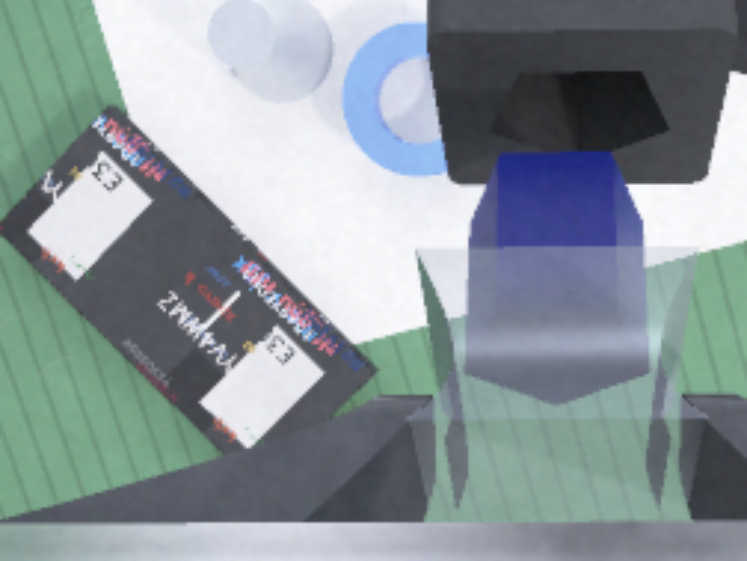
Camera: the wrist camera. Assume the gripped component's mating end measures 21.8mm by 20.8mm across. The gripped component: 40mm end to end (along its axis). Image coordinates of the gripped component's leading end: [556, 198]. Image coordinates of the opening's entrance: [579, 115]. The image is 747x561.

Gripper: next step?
Tilt the gripped component's tail end 10.2 degrees away from the viewer, pivoting on its leading end. Move the gripped component 3.0 mm to the right and 1.8 mm away from the viewer. Then slide it straight in.

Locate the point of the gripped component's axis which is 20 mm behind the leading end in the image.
[556, 336]

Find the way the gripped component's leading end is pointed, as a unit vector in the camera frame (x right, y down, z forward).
[0.01, -0.88, 0.48]

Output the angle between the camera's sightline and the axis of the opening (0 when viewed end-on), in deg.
59.3

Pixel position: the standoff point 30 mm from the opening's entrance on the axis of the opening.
[582, 334]

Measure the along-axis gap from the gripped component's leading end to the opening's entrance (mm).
12.6

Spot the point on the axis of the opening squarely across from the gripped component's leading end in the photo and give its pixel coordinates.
[580, 204]

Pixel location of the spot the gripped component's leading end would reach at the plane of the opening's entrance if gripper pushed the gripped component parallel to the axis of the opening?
[555, 108]

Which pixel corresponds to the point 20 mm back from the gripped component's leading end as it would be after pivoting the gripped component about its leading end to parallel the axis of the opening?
[557, 349]
